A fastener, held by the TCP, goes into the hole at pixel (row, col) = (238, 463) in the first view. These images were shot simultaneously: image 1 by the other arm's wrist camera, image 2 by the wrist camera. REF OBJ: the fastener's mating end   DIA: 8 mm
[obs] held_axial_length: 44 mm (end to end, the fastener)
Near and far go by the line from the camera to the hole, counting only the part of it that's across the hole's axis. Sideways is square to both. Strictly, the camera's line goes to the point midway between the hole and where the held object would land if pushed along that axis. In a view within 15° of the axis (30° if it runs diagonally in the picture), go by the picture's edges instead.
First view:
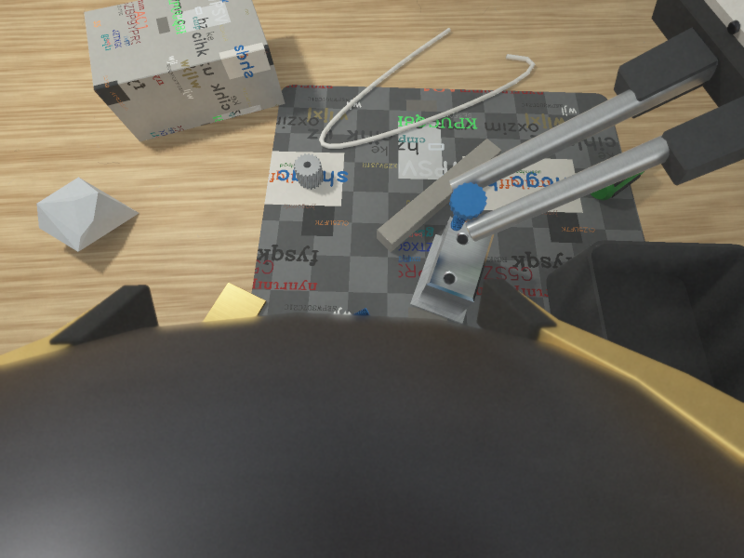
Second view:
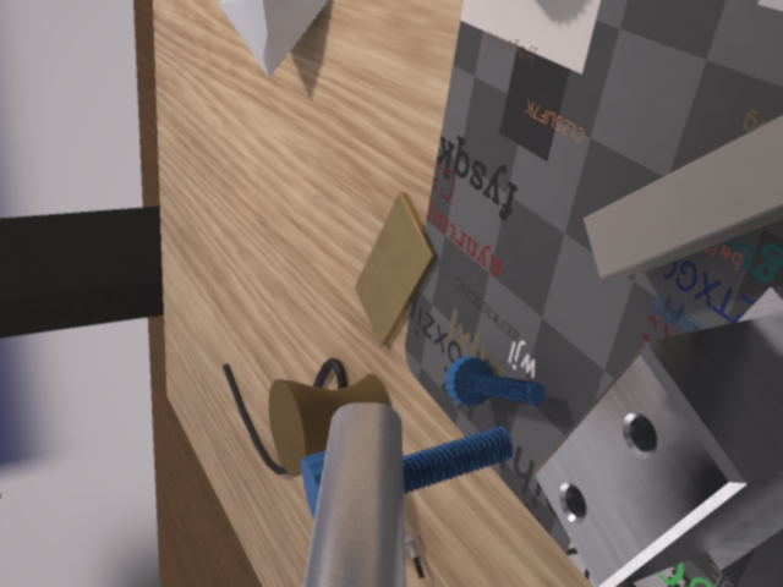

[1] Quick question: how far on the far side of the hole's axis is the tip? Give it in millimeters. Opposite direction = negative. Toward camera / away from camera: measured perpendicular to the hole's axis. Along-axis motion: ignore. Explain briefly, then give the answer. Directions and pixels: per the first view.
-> The first view: tip at (456,225), hole at (463,238)
The second view: tip at (505,442), hole at (639,435)
Let g be the gap along the axis, d the offset away from the first view's camera, and s the offset to the right in the first view
s ≈ -8.5 mm
In the first view it looks 5.3 mm out along the axis: 0.5 g + 0.87 d + 0.03 s = 5.3
In the second view it looks 27.7 mm out along the axis: 0.74 g - 0.66 d - 0.12 s = 27.7
Solving: g = 27.6 mm, d = -9.5 mm
Final answer: -9.5
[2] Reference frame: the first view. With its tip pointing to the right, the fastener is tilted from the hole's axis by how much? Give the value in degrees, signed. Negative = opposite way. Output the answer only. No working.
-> 0
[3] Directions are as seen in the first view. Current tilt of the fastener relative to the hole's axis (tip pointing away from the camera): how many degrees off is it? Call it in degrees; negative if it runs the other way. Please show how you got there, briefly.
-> Tip at (456,225)
30 mm back along its center line: (464,208)
If it were straight, that would be at (468,200)
The difference has a component of 8.7 px nearer to the camera
At about 1.5 px/mm, that's 8.7 / 1.5 = 5.8 mm
Its back end leans asin(5.8 / 30) = 11° that way, so its tip points further from the camera
Final answer: +11
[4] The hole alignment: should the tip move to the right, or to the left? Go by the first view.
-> right
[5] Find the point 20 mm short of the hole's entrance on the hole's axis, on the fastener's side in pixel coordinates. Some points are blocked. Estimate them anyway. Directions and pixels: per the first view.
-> (470,225)
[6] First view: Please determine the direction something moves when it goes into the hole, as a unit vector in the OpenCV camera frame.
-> [-0.01, 0.33, 0.95]
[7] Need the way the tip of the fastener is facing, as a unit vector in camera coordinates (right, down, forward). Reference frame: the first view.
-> [0.09, 0.16, 0.98]
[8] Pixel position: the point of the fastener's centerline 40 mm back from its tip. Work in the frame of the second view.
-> (333,497)
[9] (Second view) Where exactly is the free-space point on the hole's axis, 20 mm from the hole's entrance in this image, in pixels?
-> (571,455)
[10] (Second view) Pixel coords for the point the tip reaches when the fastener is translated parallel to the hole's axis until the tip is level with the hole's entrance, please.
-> (599,417)
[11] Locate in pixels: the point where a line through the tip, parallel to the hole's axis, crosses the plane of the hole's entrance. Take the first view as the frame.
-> (447,243)
